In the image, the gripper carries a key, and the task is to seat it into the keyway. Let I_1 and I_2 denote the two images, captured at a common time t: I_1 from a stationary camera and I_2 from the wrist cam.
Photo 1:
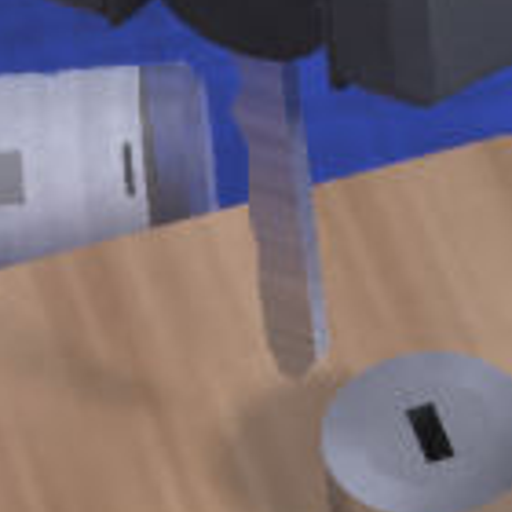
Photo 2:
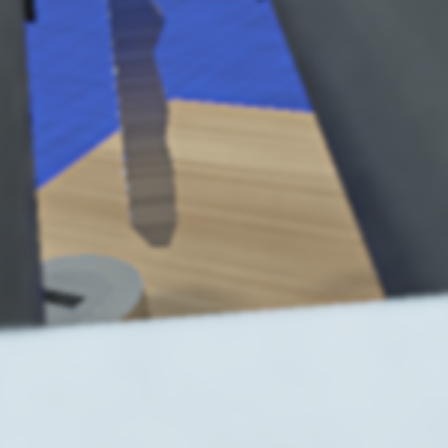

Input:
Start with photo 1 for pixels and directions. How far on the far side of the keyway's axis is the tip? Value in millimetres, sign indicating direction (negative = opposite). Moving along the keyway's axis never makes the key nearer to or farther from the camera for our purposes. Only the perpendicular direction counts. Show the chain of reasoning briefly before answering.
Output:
Photo 1: tip at (297, 371), keyway at (430, 433)
Photo 2: tip at (160, 241), keyway at (57, 298)
Let g be the gap along the axis, d the offset away from photo 1's camera, and s the offset to the right in photo 1
s ≈ -11.2 mm
In photo 1 it looks 6.4 mm out along the axis: 0.64 g + 0.77 d + 0.02 s = 6.4
In photo 2 it looks 3.1 mm out along the axis: 0.89 g - 0.4 d - 0.23 s = 3.1
Solving: g = 3.2 mm, d = 5.9 mm
Final answer: 5.9
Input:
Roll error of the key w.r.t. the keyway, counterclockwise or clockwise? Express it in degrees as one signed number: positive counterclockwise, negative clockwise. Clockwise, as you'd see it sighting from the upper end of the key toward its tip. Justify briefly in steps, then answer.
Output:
Across its tip, its midline runs from (288, 368) to (306, 374)
Matched to the keyway, that would run from (294, 365) to (300, 377)
So it's rolled about 41° counterclockwise
Final answer: 41
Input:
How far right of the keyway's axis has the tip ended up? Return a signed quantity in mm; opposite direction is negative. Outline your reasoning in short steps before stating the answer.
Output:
Tip at (297, 371), keyway at (430, 433)
Gap along the axis ≈ 3.2 mm
Pushed straight in, it lands at (300, 394)
Its miss has a component of 125.6 px left
Scale that way ≈ 11.25 px/mm
Offset = 125.6 / 11.25 = 11.2 mm
Final answer: -11.2
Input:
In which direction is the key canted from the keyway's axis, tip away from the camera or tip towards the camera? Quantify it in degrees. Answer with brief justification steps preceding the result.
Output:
Tip at (297, 371)
30 mm back along its center line: (261, 87)
If it were straight, that would be at (268, 132)
The difference has a component of 51.3 px away from the camera
At about 8.54 px/mm, that's 51.3 / 8.54 = 6.0 mm
Its upper end leans asin(6.0 / 30) = 12° that way, so its tip points towards the camera
Final answer: towards, 12 degrees
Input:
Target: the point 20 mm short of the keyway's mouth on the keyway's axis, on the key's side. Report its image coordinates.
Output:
(418, 281)
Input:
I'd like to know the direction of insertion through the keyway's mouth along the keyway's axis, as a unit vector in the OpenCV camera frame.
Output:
[0.00, 0.63, 0.78]
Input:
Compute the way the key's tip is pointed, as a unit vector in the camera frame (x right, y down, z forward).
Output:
[0.04, 0.77, 0.64]
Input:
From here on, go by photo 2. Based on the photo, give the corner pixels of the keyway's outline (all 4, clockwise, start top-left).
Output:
(28, 299), (42, 287), (87, 297), (73, 309)
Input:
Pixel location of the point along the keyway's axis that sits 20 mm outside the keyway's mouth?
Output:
(15, 131)
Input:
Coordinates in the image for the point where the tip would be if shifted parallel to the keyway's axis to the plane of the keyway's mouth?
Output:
(166, 268)
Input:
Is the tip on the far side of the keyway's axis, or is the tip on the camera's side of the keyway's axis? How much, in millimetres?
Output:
far side, 1.0 mm
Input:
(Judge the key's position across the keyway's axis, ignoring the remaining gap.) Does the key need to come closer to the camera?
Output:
Yes.
